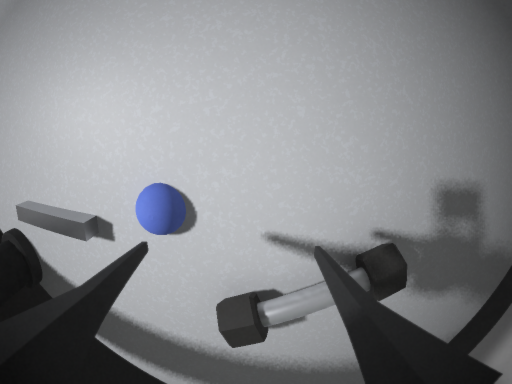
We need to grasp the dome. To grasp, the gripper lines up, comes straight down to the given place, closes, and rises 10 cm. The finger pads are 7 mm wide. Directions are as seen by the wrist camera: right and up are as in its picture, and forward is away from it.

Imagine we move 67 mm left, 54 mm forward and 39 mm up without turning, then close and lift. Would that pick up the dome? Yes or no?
No

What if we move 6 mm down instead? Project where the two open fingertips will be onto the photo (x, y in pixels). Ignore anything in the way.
[148, 255] and [313, 260]
